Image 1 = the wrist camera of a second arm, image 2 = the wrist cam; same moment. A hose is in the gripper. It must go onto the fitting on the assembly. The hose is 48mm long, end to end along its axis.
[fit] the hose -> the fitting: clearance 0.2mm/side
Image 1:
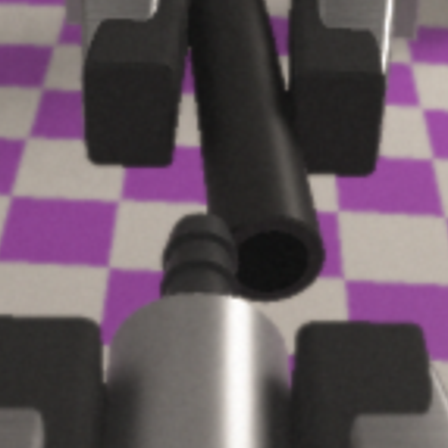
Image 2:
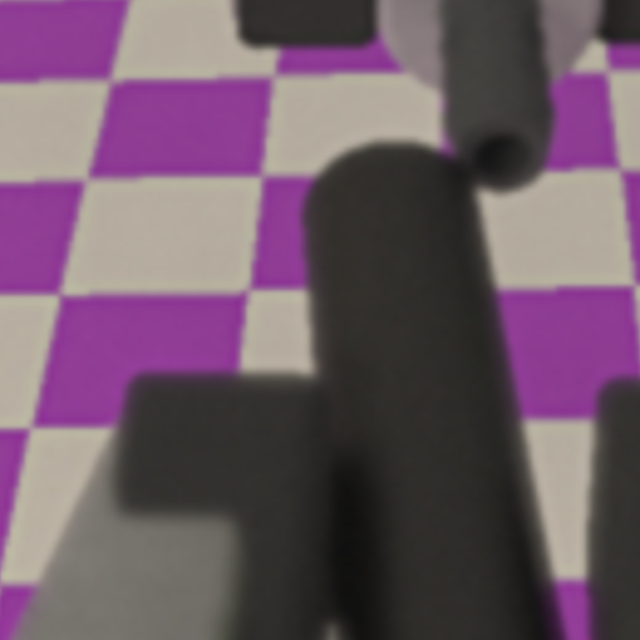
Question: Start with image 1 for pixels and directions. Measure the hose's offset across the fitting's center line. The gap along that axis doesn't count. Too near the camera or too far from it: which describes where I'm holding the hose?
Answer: Too far from it.

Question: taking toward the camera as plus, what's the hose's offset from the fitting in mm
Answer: -3 mm

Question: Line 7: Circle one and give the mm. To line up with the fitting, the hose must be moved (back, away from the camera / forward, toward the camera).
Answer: Forward, toward the camera, 3 mm

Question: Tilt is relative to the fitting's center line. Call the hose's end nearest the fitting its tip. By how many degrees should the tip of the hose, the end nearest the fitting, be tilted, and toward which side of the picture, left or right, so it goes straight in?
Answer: 4° to the left

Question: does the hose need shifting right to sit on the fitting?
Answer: no
